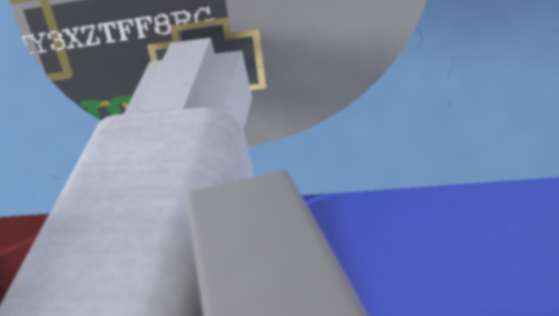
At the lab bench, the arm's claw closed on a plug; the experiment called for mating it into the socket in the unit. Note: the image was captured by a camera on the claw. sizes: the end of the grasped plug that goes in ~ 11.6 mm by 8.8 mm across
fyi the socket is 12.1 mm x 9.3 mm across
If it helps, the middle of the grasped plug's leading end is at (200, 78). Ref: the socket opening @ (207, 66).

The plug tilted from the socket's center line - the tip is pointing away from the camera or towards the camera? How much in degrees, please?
1° away
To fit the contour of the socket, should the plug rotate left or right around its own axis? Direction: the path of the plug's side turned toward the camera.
Right
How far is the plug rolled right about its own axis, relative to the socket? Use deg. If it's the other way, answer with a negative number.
-4
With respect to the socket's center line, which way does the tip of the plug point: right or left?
Right
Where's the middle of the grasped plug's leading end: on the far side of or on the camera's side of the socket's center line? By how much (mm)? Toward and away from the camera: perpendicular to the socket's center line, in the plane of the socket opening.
0 mm
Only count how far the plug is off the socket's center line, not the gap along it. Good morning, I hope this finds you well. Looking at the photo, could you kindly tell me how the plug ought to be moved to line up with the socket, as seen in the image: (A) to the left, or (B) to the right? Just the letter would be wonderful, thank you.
B
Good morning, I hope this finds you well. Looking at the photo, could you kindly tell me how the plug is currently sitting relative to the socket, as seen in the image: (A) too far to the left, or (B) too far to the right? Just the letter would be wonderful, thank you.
A
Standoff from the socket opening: 2 mm
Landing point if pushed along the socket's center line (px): (201, 67)
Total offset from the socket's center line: 1 mm
